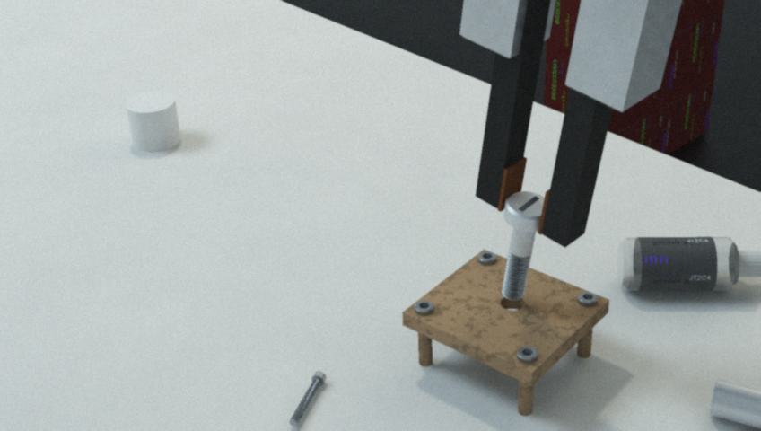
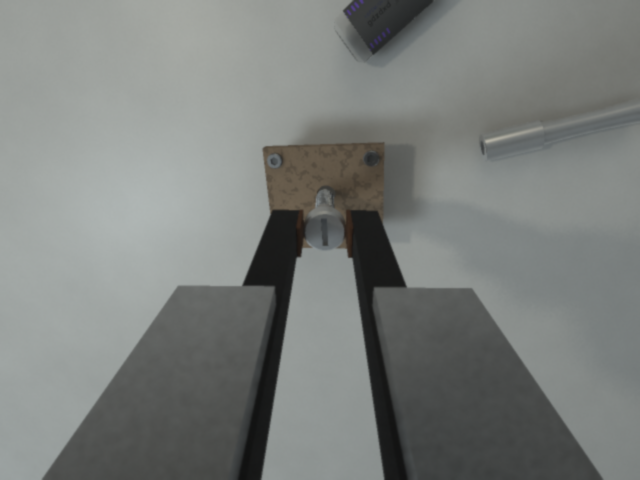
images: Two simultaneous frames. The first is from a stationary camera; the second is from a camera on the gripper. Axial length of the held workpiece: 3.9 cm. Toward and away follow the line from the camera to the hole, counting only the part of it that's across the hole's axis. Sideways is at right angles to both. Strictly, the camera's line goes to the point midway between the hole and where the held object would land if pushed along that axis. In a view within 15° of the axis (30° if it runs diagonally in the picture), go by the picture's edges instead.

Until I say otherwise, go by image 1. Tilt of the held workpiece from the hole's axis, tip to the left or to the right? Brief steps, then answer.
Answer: Tip at [512, 293]
30 mm back along its center line: [525, 225]
If it were straight, that would be at [514, 220]
The difference has a component of 10.4 px to the right
At about 3.04 px/mm, that's 10.4 / 3.04 = 3.4 mm
Its rear end leans asin(3.4 / 30) = 7° that way, so its tip points to the left
Final answer: left
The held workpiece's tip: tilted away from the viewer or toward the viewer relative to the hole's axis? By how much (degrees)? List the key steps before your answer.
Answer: Tip at [512, 293]
30 mm back along its center line: [525, 225]
If it were straight, that would be at [514, 220]
The difference has a component of 3.9 px toward the viewer
At about 1.61 px/mm, that's 3.9 / 1.61 = 2.4 mm
Its rear end leans asin(2.4 / 30) = 5° that way, so its tip points away from the viewer
Final answer: 5° away
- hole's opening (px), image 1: [512, 303]
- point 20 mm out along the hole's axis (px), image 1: [514, 255]
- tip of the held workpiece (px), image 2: [324, 197]
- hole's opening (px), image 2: [326, 194]
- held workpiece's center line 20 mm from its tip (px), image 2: [324, 213]
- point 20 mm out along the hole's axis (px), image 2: [319, 209]
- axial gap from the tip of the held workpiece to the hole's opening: 4.1 mm
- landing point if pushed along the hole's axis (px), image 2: [326, 194]
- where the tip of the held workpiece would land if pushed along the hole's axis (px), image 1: [512, 303]
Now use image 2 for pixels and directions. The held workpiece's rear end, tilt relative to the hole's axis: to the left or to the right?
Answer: right
